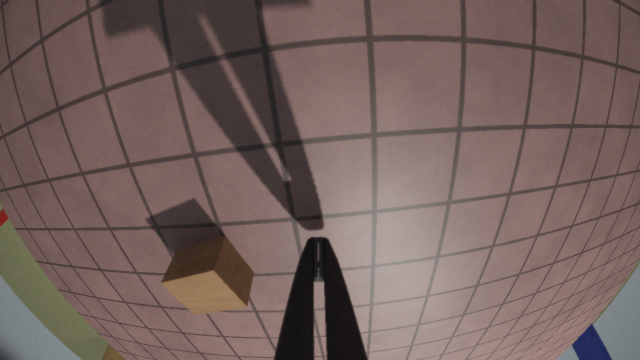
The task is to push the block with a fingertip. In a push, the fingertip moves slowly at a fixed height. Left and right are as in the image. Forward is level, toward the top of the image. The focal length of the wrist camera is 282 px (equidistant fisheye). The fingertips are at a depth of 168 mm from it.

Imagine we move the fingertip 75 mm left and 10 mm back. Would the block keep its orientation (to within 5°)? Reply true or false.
false

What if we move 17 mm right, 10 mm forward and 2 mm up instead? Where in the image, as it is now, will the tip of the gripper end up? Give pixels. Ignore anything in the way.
(347, 228)

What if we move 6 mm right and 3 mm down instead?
(327, 236)
